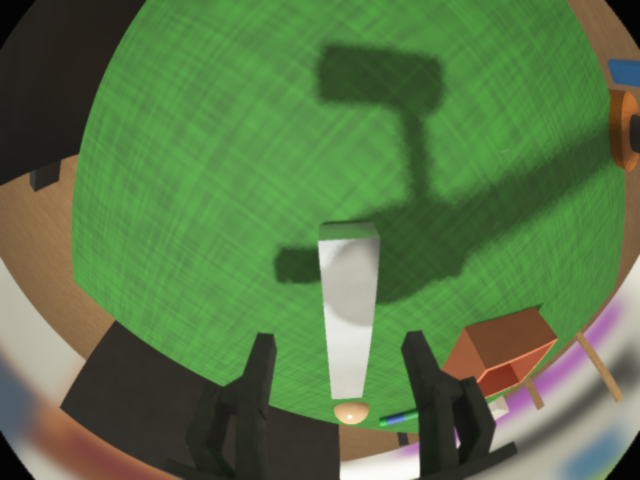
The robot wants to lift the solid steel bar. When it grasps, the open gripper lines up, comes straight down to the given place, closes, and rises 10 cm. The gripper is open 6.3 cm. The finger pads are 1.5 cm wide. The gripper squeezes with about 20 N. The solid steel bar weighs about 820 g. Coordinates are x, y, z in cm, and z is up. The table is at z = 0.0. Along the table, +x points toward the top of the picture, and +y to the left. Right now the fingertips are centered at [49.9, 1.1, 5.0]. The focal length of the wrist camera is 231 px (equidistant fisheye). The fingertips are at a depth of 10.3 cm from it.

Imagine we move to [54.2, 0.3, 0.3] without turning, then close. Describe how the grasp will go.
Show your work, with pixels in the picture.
Open fingertips: [294, 222] and [407, 223]
Their height above the table: 0.3 cm
Way in: clear.
The fingers overlap it by 1.5 cm from their tips.
Width at the pads: 2.9 cm
Once gripped, the pads press on it head-on.
Weight: about 820 g
Center of mass: [347, 340], 9.0 cm horizontally from the middle of where it's gripped
That's more twist than the pads can resist.
Answer: It swings in the fingers, since they grip too far from its center of mass.

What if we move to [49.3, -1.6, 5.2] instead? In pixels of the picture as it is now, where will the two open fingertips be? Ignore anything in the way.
[330, 354] and [446, 344]

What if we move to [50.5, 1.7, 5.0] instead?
[261, 334] and [394, 334]

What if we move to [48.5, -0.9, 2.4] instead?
[317, 324] and [417, 320]

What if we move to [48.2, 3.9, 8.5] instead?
[213, 412] and [349, 423]
